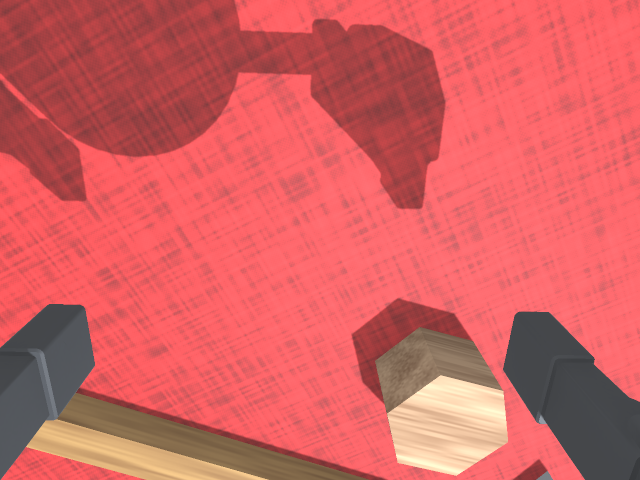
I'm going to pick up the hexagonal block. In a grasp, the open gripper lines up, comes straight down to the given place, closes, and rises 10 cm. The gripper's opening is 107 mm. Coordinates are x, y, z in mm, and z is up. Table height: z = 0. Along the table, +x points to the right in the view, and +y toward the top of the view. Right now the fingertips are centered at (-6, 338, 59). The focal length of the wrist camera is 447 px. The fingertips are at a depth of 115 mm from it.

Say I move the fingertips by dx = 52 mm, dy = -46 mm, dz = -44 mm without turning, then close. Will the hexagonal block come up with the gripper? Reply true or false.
true
